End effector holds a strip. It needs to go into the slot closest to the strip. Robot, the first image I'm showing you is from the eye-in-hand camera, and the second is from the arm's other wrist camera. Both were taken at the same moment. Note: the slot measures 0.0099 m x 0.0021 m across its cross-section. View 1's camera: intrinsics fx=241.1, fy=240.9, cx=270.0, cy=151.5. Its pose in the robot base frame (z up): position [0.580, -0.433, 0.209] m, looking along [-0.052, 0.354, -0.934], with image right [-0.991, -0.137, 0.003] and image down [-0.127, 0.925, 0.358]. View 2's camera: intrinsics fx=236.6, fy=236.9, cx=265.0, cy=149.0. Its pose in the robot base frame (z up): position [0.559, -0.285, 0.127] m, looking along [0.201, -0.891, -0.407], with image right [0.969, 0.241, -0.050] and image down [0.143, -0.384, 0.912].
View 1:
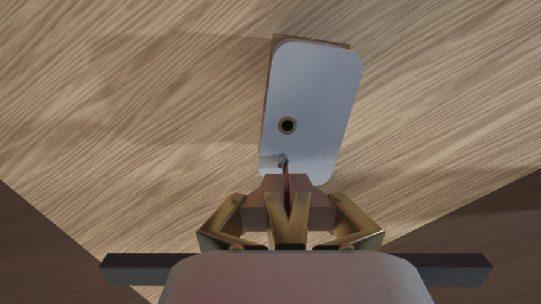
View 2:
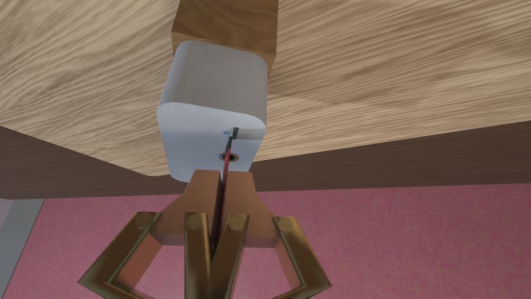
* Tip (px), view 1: [284, 161]
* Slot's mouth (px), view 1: [281, 160]
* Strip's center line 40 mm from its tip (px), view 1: [287, 211]
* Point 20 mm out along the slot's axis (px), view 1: [282, 180]
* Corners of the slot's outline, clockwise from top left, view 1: [280, 153], [284, 153], [281, 168], [277, 167]
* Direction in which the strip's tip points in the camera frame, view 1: [0.02, -0.53, 0.85]
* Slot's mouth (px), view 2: [234, 133]
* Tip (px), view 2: [229, 134]
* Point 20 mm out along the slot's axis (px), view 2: [230, 175]
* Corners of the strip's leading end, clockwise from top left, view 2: [230, 128], [233, 129], [228, 140], [226, 140]
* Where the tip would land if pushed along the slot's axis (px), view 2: [229, 133]
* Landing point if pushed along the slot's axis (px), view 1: [284, 160]
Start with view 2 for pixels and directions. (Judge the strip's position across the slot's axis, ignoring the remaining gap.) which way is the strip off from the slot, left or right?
left
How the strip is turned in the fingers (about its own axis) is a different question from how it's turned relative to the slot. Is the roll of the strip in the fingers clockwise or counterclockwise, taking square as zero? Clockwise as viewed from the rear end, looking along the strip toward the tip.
Clockwise
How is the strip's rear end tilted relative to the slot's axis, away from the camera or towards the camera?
Towards
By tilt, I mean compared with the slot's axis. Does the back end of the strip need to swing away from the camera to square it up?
Yes
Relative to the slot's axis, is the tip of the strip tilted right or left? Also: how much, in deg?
0°
